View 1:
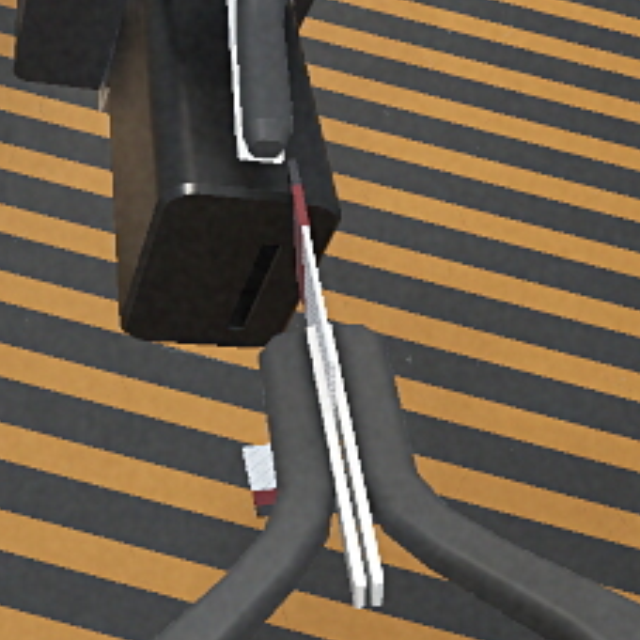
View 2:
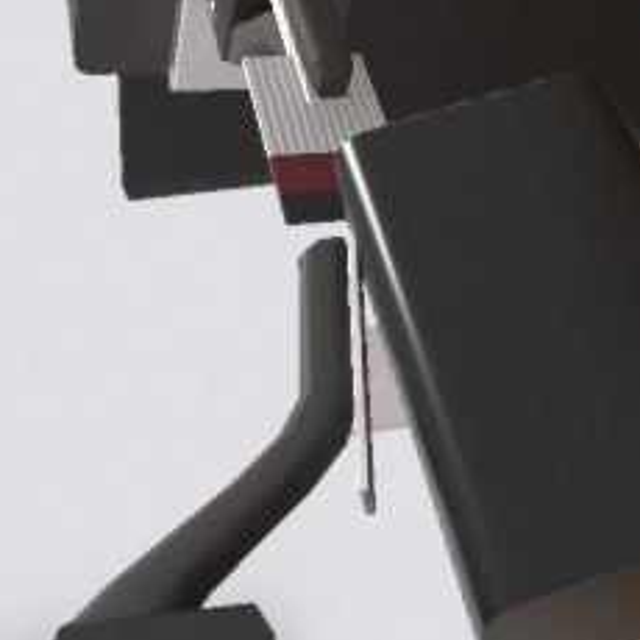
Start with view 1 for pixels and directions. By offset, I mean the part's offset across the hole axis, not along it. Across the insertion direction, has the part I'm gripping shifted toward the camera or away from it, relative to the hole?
It has shifted toward the camera.

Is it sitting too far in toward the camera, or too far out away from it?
Too far in toward the camera

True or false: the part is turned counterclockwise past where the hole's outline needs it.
True

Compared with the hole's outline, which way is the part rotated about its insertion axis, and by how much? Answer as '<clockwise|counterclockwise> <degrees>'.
counterclockwise 20

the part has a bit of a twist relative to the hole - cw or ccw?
ccw

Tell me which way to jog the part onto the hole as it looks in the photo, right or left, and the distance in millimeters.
Left, 7 millimeters
